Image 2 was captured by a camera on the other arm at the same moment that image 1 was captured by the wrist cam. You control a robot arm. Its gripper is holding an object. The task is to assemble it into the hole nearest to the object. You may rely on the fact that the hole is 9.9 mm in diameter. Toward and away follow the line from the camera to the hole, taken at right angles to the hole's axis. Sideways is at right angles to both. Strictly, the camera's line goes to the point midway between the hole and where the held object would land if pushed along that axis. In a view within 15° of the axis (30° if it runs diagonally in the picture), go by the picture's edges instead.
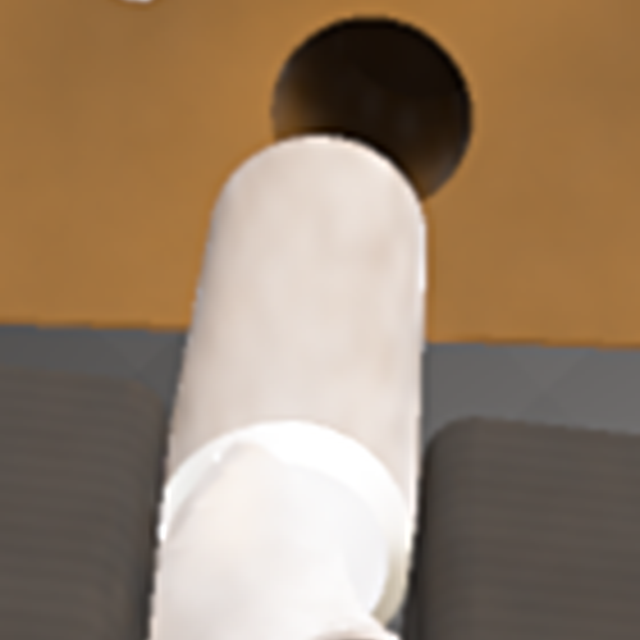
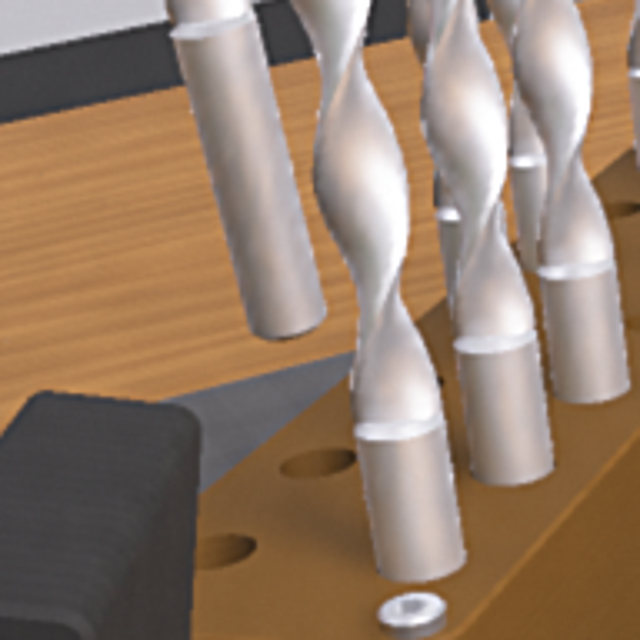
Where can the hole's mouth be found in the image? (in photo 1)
[371, 115]
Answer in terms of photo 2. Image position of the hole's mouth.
[318, 463]
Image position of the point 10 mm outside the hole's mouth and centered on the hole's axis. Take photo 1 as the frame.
[342, 173]
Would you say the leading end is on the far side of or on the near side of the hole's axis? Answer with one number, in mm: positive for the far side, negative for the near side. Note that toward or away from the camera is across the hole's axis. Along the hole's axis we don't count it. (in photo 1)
+1
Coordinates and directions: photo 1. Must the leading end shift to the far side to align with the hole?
No
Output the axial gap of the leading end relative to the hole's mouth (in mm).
18 mm
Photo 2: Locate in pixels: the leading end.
[289, 327]
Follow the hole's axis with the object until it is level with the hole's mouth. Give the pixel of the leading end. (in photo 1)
[370, 128]
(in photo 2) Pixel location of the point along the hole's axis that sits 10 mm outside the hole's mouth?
[304, 386]
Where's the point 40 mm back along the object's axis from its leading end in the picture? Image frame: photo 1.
[279, 573]
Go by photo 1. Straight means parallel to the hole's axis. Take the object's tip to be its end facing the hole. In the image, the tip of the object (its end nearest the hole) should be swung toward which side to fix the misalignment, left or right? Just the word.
right
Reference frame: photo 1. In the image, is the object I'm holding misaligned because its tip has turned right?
No
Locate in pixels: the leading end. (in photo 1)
[317, 235]
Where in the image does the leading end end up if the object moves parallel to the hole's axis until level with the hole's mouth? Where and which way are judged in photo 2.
[314, 462]
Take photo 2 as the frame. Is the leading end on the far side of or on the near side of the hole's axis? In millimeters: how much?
0 mm
